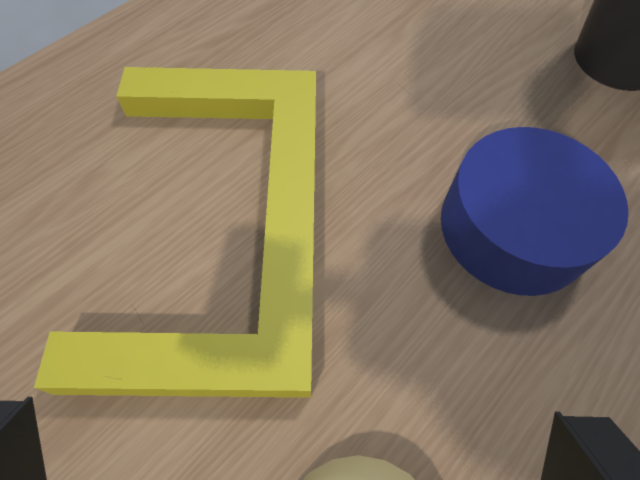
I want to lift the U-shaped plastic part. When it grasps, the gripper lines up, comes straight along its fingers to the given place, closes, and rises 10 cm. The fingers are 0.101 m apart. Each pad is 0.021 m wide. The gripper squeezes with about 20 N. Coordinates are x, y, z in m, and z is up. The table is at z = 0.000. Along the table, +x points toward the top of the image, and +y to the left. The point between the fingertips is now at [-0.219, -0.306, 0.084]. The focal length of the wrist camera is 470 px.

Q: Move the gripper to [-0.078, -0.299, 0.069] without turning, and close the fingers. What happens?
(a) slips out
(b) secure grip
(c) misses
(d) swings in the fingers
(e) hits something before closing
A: c

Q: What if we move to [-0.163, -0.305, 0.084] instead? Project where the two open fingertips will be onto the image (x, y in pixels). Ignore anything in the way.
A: [95, 204] and [490, 216]

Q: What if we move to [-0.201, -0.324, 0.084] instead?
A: [145, 352] and [606, 365]

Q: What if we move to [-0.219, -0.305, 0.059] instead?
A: [85, 450] and [495, 461]

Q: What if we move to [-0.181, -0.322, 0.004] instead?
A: [211, 354] and [472, 361]

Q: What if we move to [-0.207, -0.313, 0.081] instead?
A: [91, 383] and [558, 396]
